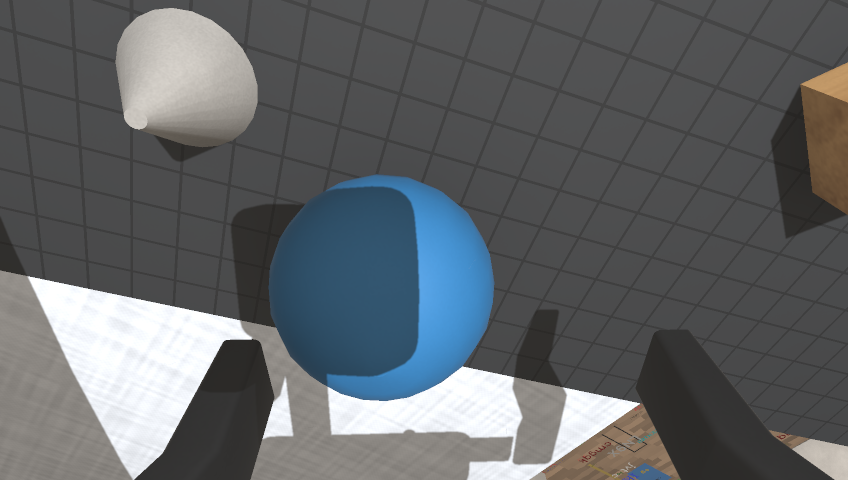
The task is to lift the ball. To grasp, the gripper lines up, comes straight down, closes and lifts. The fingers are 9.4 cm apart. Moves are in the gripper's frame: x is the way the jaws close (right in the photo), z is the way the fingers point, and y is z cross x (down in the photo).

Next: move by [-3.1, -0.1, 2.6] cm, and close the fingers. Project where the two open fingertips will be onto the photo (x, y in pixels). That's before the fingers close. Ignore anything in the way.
[181, 302] and [503, 295]

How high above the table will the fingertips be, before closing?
3.6 cm

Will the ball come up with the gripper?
Yes
